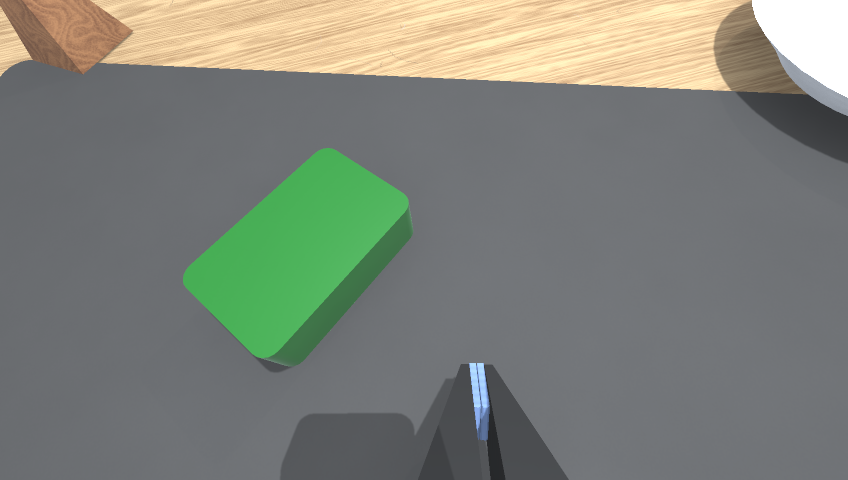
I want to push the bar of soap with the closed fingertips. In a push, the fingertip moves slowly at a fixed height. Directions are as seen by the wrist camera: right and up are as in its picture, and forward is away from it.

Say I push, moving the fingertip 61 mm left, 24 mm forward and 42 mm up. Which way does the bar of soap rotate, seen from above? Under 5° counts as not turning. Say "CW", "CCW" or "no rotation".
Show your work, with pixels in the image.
The push goes from (475, 378) to (313, 250).
In the image, it goes mostly left.
The center of mass is at (310, 250). Projected to the push's height, it's at (304, 243).
The push's line passes through the center of mass.
Pushing left, through the center of mass, slides it with almost no turn.
Answer: no rotation
